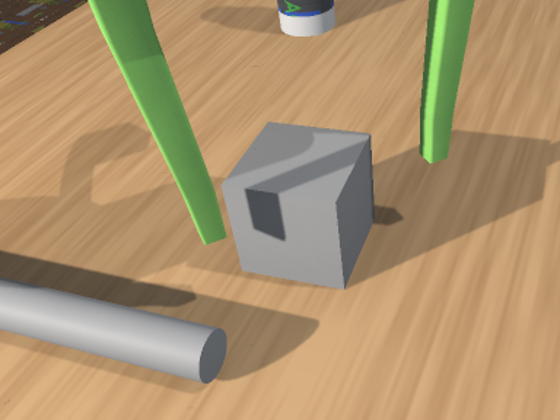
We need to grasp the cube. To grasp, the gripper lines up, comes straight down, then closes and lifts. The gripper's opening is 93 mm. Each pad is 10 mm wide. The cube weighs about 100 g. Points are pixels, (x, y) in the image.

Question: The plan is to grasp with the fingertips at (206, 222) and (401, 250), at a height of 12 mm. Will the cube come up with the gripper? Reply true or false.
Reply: true
